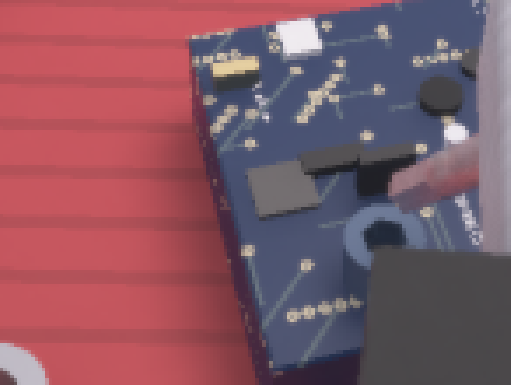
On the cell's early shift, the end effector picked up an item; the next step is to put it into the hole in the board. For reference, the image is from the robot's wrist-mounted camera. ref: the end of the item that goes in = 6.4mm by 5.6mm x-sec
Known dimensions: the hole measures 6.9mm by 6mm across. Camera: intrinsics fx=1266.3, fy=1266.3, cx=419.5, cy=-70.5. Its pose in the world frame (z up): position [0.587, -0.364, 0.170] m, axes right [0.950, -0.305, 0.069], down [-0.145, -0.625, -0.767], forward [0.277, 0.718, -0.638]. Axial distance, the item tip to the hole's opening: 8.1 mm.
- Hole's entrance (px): (385, 237)
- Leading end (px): (405, 192)
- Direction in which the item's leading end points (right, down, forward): [-0.54, 0.39, 0.74]
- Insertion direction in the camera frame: [-0.07, 0.77, 0.64]
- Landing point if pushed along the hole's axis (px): (402, 228)
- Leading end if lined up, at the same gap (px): (388, 201)
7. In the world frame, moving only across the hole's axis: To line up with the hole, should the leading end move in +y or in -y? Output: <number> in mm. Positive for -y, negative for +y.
1
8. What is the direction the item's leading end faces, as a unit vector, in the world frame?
[-0.37, 0.46, -0.81]
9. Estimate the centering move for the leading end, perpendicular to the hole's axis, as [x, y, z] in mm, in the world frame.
[-2.8, -0.8, 0.0]
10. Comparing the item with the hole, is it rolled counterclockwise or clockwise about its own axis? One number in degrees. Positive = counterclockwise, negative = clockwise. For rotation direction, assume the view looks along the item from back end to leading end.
-19
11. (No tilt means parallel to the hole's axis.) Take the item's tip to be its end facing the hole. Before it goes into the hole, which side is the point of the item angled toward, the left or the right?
It's angled toward the left.
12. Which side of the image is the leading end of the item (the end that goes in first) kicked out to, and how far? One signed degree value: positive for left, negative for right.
30°
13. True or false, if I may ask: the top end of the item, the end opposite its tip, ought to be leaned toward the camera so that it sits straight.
False
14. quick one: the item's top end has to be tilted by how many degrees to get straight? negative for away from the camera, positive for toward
-20°
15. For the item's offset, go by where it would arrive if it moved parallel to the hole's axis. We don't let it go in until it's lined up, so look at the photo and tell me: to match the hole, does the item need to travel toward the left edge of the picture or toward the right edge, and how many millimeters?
Toward the left edge, 2 mm
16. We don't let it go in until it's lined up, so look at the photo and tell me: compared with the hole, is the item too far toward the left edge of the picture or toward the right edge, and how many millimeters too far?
Toward the right edge, 2 mm
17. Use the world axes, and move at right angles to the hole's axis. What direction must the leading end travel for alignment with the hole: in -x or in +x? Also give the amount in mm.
-x, 3 mm
